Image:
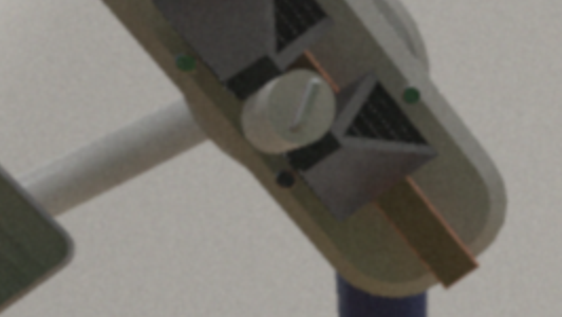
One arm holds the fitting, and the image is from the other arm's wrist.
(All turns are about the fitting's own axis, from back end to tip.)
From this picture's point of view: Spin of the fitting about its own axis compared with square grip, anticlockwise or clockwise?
anticlockwise
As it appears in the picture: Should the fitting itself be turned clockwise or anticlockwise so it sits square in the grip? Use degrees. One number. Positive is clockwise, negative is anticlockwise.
31
